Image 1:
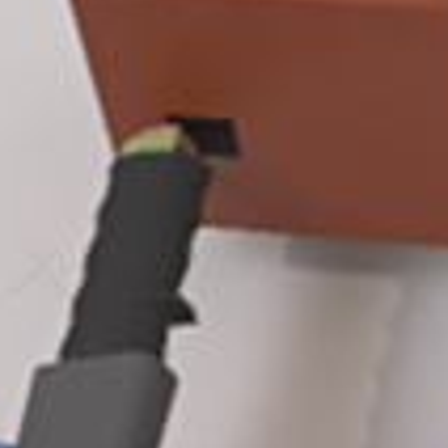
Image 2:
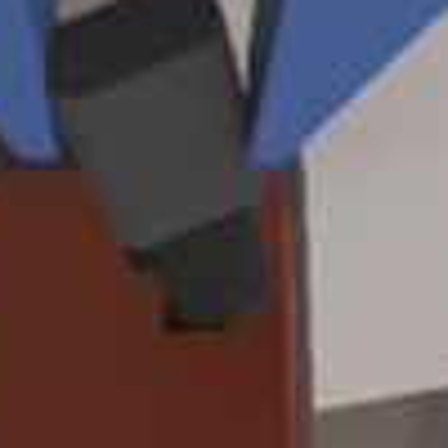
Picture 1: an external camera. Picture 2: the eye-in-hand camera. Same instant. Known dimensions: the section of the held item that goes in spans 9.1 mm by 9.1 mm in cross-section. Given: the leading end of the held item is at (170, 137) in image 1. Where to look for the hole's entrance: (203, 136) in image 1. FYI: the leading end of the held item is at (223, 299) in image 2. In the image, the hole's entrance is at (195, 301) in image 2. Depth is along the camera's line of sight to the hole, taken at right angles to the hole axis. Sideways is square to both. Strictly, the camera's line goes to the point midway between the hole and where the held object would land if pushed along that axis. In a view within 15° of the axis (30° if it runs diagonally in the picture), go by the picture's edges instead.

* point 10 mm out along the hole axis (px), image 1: (189, 192)
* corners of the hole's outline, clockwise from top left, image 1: (165, 115), (231, 120), (241, 157), (175, 152)
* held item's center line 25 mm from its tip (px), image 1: (132, 278)
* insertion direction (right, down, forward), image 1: [0.11, -0.80, 0.59]
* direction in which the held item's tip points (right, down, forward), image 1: [0.12, -0.79, 0.59]
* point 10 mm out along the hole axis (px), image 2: (185, 280)
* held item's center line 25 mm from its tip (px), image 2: (202, 241)
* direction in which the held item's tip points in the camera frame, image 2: [0.12, 0.34, 0.93]
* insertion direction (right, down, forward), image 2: [0.13, 0.34, 0.93]
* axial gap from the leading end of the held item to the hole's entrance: 1 mm
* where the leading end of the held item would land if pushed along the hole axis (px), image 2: (224, 300)
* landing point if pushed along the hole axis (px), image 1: (171, 133)
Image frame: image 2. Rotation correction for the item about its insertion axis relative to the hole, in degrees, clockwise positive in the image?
+22
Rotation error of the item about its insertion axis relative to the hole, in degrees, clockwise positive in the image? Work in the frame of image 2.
-22
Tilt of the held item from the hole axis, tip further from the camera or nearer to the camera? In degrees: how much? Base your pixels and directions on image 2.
0°
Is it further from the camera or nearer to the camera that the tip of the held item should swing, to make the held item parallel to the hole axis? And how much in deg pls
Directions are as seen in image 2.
0°
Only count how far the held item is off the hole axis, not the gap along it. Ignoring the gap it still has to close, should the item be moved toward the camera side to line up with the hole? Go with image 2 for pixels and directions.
No
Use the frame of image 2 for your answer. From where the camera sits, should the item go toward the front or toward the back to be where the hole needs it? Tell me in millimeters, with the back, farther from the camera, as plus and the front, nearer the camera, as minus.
+2 mm
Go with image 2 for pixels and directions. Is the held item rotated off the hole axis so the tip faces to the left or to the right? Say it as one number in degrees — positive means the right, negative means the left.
-1
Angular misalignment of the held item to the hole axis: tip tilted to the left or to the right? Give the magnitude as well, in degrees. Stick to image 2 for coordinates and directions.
1° left
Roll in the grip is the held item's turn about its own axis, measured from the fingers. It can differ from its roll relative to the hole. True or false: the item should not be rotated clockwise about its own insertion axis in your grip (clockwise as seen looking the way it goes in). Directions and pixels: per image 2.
False
